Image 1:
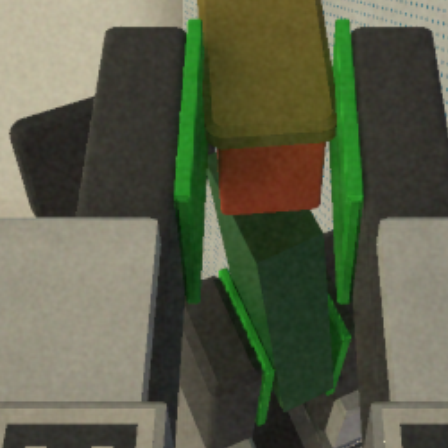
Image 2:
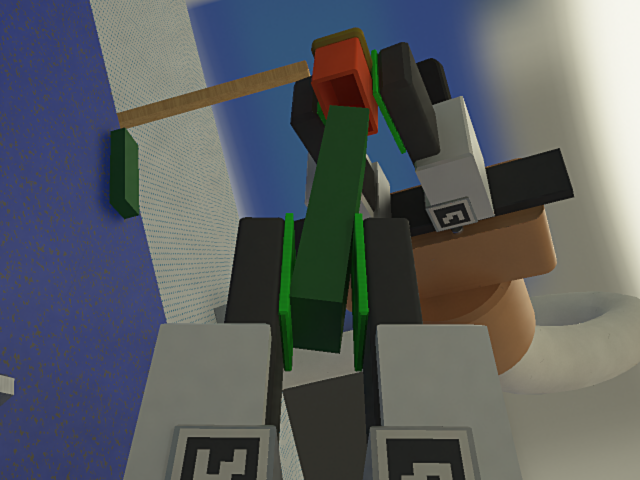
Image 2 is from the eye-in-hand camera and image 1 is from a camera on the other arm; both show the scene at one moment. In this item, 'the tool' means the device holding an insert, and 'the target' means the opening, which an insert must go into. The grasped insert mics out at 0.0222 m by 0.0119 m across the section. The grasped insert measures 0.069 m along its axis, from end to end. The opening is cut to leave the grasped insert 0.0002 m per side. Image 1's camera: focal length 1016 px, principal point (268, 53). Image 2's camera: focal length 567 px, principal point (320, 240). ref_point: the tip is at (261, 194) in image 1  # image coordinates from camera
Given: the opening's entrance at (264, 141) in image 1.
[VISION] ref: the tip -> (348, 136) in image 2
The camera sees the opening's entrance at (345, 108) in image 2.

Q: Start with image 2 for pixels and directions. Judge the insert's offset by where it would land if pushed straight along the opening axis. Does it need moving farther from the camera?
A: No.
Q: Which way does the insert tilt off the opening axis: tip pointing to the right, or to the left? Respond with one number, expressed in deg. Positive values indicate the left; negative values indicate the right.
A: -4
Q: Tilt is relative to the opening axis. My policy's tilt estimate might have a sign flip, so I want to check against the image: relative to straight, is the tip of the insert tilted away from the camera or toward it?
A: The tip is tilted toward the camera.
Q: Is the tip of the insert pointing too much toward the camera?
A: Yes
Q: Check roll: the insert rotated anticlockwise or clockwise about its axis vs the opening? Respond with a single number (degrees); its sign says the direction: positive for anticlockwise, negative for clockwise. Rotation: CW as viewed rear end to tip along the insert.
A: -20
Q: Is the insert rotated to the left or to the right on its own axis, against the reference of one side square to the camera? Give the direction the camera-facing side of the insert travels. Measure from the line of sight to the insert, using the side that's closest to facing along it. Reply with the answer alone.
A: Left
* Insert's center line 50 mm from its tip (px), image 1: (280, 318)
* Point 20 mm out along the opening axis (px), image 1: (263, 206)
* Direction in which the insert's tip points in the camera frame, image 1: [-0.07, -0.62, -0.78]
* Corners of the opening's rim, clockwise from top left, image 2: (315, 83), (353, 73), (373, 130), (338, 139)
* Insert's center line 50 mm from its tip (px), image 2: (326, 261)
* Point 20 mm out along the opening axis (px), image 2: (343, 147)
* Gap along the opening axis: 12 mm
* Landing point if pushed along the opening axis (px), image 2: (349, 113)
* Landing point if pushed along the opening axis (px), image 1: (261, 153)
